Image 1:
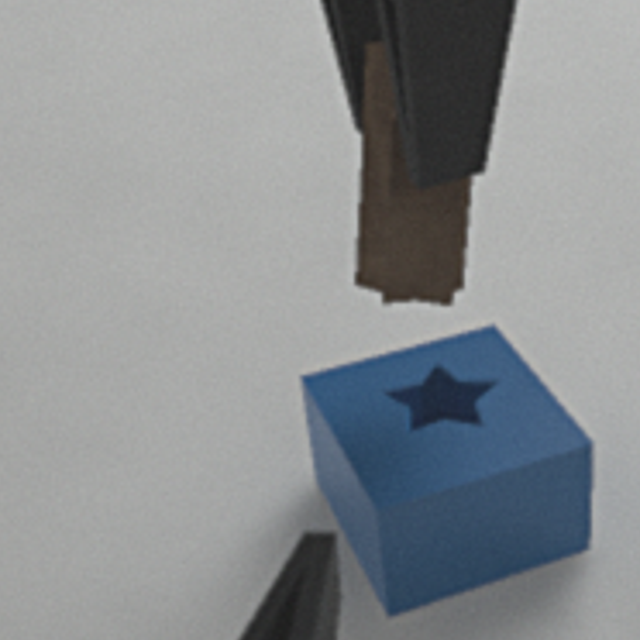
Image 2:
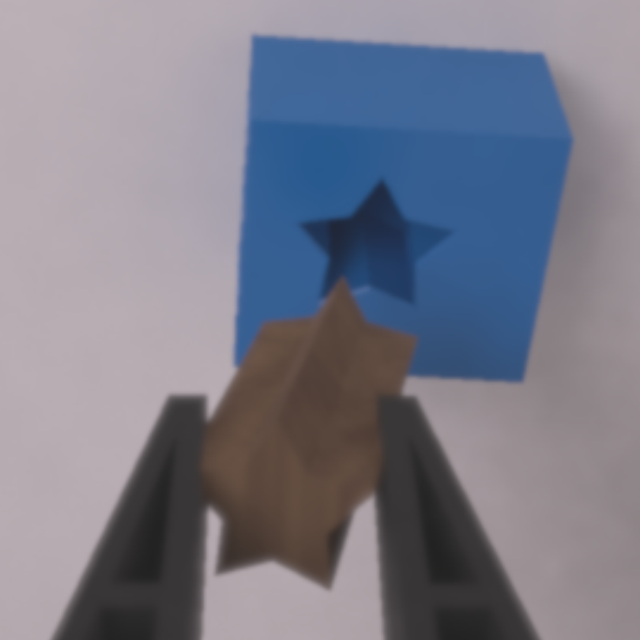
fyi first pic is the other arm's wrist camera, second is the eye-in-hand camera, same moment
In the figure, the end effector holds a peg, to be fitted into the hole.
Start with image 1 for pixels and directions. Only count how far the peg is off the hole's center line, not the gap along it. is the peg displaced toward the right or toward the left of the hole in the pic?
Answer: toward the left
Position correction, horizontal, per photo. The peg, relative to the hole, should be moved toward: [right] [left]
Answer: Right
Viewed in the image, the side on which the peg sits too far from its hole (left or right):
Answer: Left
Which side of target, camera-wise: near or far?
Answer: Far.
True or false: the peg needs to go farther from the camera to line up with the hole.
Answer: False
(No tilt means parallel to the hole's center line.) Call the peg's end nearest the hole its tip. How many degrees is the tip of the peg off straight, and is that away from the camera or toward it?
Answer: 16°, toward the camera
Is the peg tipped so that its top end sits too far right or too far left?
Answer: right
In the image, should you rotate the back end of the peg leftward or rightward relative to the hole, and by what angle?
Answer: Leftward, 8°
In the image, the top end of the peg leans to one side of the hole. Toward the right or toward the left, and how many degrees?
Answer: Toward the right, 8°
